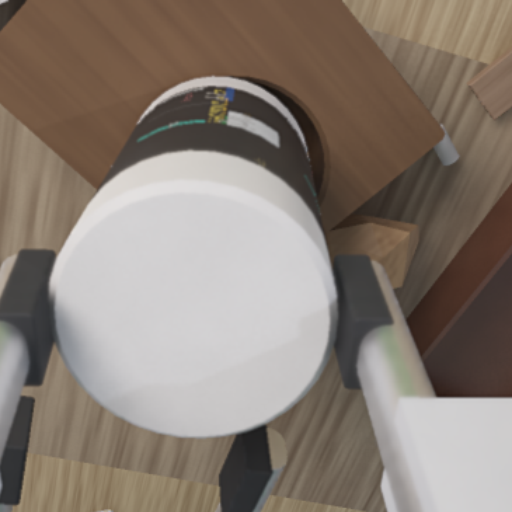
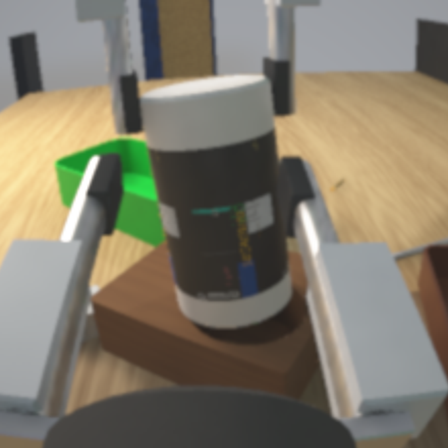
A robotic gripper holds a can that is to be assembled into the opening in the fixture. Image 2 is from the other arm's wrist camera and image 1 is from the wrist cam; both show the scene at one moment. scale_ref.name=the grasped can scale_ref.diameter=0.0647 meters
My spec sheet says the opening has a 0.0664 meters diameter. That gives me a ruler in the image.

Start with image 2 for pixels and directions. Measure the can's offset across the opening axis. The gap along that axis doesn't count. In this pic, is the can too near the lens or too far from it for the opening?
Too far
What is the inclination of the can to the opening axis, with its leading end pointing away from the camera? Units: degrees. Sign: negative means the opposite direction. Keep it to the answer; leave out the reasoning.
-4.3
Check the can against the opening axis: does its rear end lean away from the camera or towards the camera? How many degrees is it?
Away, 4.3°
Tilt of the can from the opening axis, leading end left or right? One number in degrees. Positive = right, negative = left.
5.3
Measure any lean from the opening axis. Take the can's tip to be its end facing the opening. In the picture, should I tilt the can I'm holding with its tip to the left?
Yes
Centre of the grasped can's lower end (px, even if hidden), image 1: [218, 169]
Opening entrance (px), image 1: [235, 173]
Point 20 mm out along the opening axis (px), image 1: [237, 195]
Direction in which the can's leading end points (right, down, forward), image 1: [0.03, -0.48, 0.88]
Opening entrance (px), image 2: [248, 304]
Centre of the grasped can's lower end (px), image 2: [235, 296]
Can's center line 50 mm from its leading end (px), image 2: [223, 216]
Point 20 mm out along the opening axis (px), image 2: [247, 275]
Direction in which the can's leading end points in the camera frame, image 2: [0.14, 0.93, 0.35]
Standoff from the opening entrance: 4.9 mm
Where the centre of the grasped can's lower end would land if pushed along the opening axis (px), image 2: [235, 303]
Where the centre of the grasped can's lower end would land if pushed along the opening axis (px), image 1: [218, 163]
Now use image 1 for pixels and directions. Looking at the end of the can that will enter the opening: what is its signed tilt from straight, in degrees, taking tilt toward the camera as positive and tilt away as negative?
-6.0°
